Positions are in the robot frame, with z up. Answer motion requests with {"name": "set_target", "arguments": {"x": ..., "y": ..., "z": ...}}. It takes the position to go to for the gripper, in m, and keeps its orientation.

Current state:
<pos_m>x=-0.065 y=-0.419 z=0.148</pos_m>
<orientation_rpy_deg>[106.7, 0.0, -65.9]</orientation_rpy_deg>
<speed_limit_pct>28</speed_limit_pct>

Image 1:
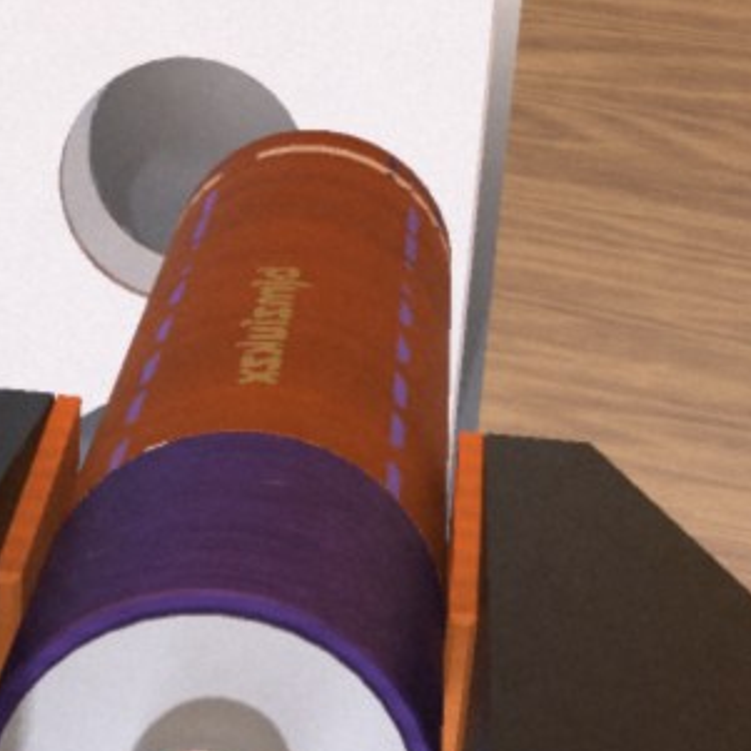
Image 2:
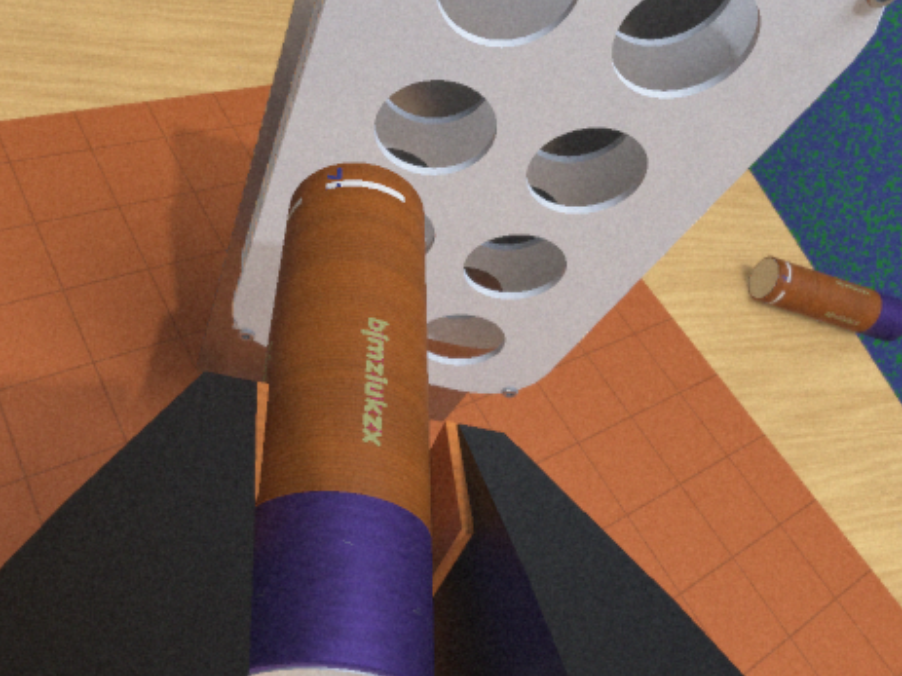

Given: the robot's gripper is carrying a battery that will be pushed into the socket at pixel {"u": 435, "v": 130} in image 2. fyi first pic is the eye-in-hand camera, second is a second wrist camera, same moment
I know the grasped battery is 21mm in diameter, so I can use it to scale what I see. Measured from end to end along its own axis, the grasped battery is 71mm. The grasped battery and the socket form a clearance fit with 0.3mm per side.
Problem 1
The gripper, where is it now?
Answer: x=-0.065 y=-0.419 z=0.148

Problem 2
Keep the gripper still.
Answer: {"name": "set_target", "arguments": {"x": -0.065, "y": -0.419, "z": 0.148}}
